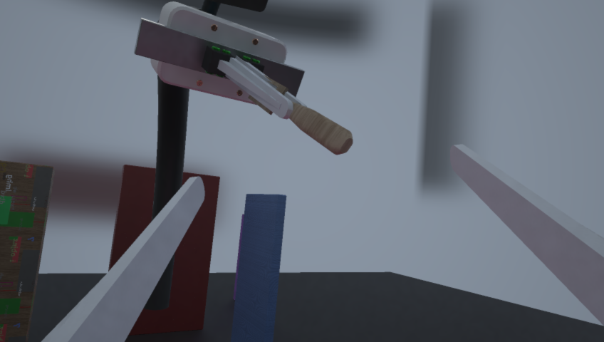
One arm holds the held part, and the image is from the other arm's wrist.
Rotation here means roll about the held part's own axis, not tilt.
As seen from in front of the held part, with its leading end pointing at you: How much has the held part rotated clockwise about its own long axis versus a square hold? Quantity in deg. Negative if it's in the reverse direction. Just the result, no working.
+19
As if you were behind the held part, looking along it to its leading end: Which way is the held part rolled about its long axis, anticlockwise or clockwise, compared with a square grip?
Anticlockwise
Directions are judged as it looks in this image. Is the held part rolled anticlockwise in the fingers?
No
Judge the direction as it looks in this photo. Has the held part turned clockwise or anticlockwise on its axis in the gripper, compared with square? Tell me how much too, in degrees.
19° clockwise
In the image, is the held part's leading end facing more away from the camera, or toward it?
Toward
